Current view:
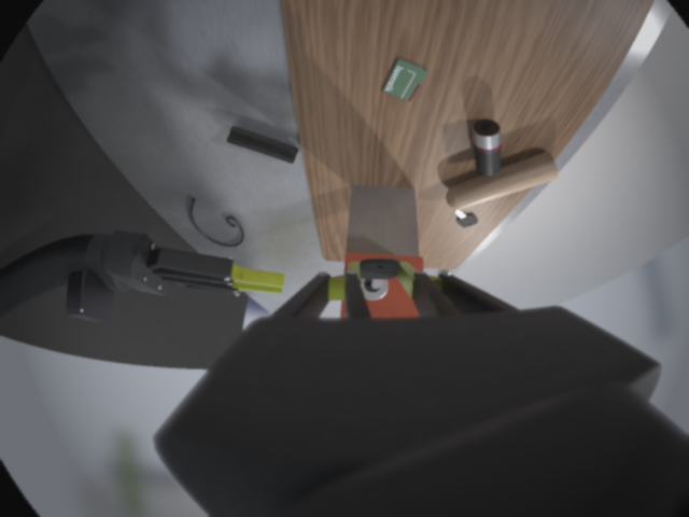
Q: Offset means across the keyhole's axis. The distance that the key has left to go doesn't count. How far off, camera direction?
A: 2 mm too close to the camera.

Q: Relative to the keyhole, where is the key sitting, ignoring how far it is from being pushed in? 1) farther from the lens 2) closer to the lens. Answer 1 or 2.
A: 2

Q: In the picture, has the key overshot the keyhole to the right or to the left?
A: It has overshot to the right.

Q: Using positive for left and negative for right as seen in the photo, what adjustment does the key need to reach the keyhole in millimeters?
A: +3 mm

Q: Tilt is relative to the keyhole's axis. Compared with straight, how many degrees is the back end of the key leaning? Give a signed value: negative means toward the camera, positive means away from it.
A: +3.6°

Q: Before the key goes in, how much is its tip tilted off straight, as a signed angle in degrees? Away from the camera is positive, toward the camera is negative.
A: -3.6°

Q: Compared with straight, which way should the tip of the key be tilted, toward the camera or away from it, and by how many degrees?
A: Away from the camera, 3.6°
